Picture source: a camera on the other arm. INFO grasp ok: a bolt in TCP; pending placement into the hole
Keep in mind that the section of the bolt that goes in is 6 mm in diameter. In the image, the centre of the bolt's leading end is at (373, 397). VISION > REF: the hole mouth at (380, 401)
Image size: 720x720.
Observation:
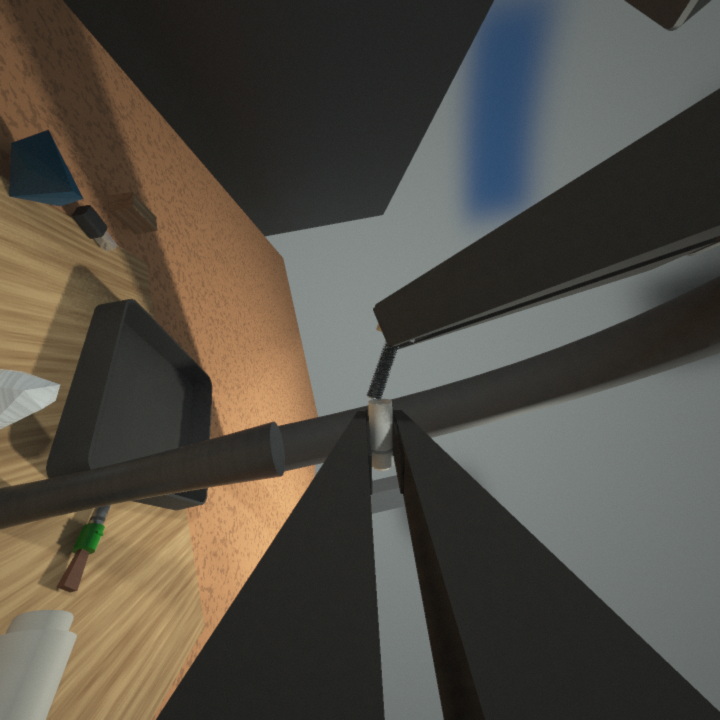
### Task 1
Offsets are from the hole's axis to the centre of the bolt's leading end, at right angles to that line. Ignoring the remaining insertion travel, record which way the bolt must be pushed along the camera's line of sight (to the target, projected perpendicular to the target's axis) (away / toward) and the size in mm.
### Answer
Away, 4 mm

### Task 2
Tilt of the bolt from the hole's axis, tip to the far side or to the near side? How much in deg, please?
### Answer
1.3° to the near side

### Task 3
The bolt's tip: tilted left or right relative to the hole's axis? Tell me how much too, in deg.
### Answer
19.8° left

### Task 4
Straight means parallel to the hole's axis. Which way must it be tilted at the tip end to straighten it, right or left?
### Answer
right

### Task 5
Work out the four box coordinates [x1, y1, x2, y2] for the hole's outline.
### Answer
[371, 399, 388, 403]

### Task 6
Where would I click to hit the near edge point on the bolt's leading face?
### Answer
(373, 399)

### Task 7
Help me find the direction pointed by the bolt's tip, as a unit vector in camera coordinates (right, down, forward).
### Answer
[-0.31, 0.94, 0.12]

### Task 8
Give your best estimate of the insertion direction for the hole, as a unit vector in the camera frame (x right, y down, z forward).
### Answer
[0.03, 0.99, 0.12]

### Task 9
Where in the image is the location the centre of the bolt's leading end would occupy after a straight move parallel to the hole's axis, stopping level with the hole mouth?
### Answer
(373, 404)

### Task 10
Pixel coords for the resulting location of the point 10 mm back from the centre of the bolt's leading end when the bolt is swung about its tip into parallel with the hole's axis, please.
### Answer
(373, 371)
